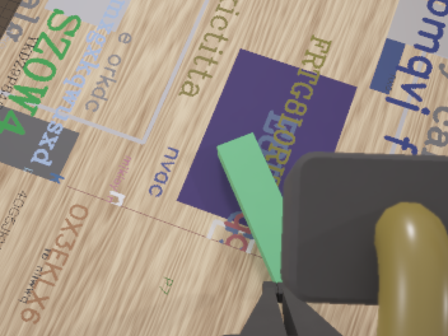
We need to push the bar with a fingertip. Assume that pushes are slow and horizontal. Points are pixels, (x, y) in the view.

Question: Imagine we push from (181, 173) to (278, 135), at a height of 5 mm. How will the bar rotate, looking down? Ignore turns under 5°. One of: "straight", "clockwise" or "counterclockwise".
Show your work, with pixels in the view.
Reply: In the view, it goes mostly right.
The center of mass is at (265, 213).
The push's line passes above the center of mass.
Pushing right, above the center of mass, turns it clockwise.
Answer: clockwise
